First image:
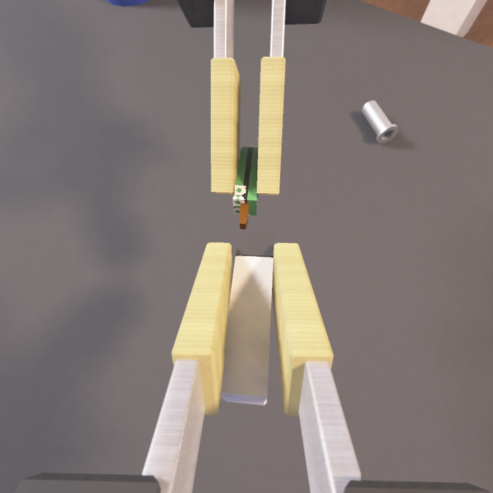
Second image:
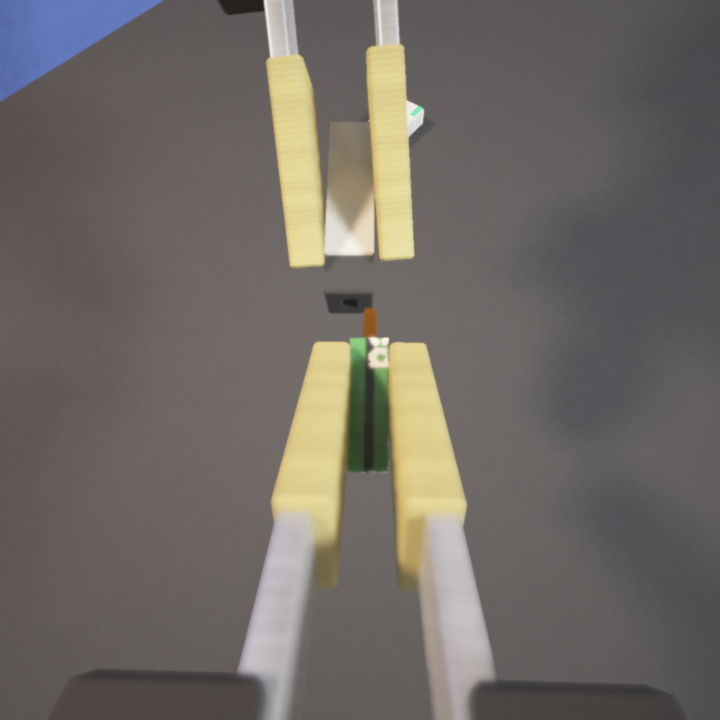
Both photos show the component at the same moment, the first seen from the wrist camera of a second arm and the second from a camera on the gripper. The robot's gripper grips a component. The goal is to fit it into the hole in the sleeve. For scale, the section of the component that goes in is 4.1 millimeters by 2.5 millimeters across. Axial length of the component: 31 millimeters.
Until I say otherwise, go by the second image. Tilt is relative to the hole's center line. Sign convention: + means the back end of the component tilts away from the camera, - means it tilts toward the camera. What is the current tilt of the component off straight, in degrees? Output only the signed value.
-3
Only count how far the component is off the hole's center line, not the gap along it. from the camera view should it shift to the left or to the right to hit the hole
to the left
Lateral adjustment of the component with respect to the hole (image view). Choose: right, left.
Left
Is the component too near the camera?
Yes
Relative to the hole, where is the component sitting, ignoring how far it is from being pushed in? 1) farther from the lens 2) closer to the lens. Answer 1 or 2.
2
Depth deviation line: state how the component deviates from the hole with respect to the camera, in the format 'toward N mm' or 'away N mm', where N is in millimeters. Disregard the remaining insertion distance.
toward 3.7 mm
